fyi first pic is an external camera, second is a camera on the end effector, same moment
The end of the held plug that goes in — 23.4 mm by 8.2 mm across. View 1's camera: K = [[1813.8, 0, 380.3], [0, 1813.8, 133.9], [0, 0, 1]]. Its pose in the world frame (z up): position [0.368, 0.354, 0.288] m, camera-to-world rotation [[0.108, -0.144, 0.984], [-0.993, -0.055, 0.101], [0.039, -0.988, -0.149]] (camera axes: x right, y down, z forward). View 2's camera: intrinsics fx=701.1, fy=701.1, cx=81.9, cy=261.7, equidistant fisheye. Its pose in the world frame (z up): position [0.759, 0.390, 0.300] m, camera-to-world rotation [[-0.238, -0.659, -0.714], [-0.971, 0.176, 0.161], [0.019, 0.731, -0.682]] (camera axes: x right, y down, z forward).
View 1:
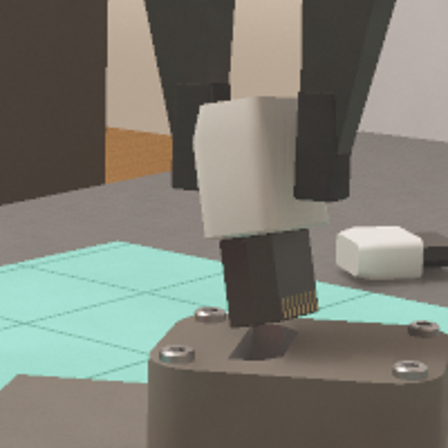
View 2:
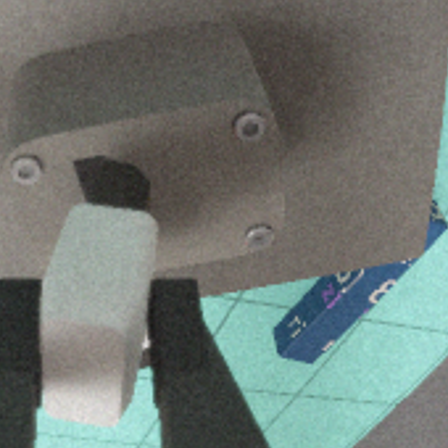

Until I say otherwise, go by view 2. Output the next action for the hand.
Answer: Swing the held plug's rear end 12° to the right and 8° away from the viewer, pivoting on its tip. Twist it 14° anticlockwise, as seen from its rear end. Move the held plug 2.2 mm to the left and 0.7 mm away from the viewer. Then slide it straight in.
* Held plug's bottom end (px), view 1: [279, 319]
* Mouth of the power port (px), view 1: [265, 342]
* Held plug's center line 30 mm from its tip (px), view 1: [258, 148]
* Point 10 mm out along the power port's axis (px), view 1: [267, 286]
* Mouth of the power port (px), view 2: [112, 205]
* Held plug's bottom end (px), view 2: [125, 217]
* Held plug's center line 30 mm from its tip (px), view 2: [93, 335]
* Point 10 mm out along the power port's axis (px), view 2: [114, 243]
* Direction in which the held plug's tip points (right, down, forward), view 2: [0.20, -0.63, 0.75]
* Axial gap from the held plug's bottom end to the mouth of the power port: 4.2 mm
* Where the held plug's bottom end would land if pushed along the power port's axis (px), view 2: [123, 201]
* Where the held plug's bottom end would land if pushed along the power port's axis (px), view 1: [279, 342]
